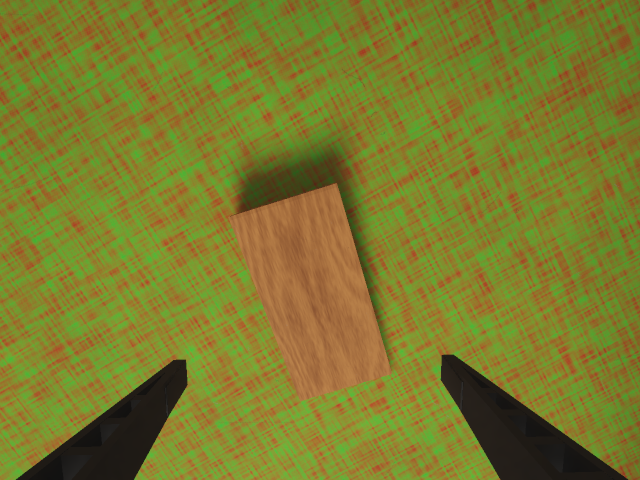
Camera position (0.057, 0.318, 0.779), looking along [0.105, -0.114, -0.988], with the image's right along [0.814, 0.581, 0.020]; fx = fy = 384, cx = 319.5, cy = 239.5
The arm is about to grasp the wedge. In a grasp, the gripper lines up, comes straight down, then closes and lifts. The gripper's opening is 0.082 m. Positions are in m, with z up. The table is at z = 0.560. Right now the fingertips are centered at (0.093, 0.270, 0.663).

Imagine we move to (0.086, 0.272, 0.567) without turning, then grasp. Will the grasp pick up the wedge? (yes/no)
yes
